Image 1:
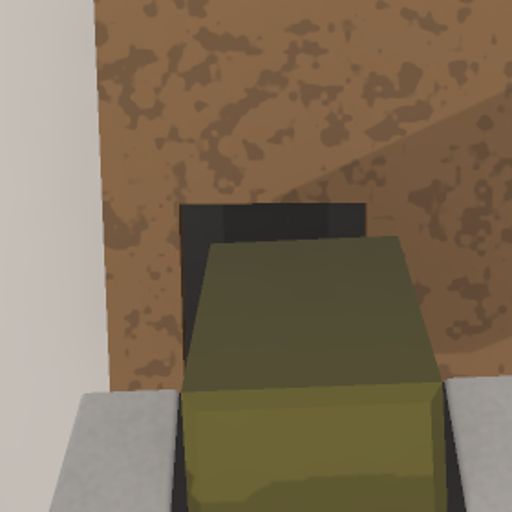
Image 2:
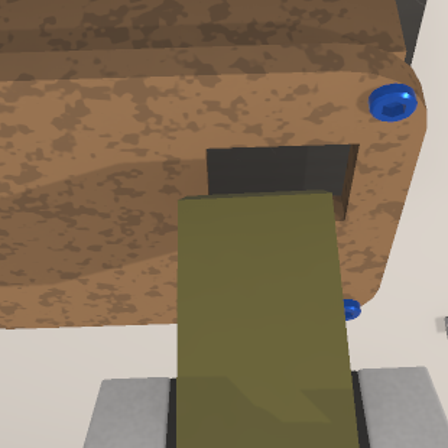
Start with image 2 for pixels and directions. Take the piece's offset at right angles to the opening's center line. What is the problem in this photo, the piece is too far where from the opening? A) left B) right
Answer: A
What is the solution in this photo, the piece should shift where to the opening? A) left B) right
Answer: B
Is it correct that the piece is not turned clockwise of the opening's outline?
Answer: Yes
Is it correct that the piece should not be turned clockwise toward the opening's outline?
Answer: No
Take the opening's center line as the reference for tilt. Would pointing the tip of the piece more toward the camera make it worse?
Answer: Yes
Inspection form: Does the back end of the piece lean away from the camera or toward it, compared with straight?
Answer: The back end leans 5° away from the camera.
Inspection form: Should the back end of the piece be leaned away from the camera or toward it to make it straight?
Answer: The back end should be leaned 5° toward the camera.
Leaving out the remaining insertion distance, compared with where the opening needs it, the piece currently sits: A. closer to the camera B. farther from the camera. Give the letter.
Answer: A
